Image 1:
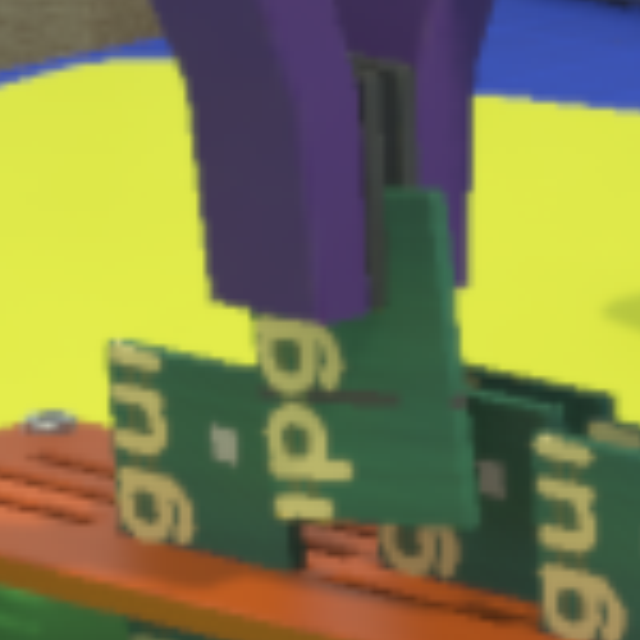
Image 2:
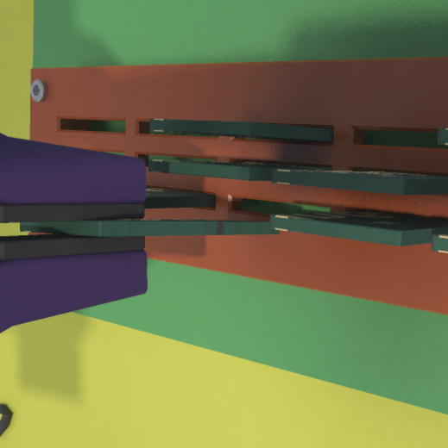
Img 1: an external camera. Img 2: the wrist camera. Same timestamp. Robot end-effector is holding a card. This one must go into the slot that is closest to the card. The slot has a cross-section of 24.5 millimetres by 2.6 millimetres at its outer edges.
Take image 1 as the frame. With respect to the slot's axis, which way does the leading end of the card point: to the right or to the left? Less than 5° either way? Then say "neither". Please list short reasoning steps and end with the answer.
Leading end at (376, 522)
10 mm back along its center line: (365, 418)
If it were straight, that would be at (369, 420)
The difference has a component of 4.9 px to the left
At about 10.94 px/mm, that's 4.9 / 10.94 = 0.4 mm
Its back end leans asin(0.4 / 10) = 2° that way, so its leading end points to the right
Answer: neither
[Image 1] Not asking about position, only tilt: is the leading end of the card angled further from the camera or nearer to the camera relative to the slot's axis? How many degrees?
nearer, 6°
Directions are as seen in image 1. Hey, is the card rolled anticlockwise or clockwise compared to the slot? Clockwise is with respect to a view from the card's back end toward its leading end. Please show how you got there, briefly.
Across its leading end, its midline runs from (281, 516) to (473, 529)
Matched to the slot, that would run from (288, 514) to (465, 530)
So it's rolled about 5° anticlockwise
Answer: anticlockwise
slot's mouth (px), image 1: (422, 598)
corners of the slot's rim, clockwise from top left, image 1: (322, 579), (342, 574), (524, 617), (505, 622)
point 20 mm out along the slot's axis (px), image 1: (410, 395)
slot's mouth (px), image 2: (276, 208)
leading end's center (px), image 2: (235, 226)
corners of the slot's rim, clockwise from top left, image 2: (230, 196), (328, 207), (327, 222), (229, 210)
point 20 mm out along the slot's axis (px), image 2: (190, 211)
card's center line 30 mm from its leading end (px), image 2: (70, 226)
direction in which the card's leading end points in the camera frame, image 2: [0.64, 0.00, 0.77]
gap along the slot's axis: 7.8 mm
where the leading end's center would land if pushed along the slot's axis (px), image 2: (266, 224)
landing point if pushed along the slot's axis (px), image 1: (381, 601)
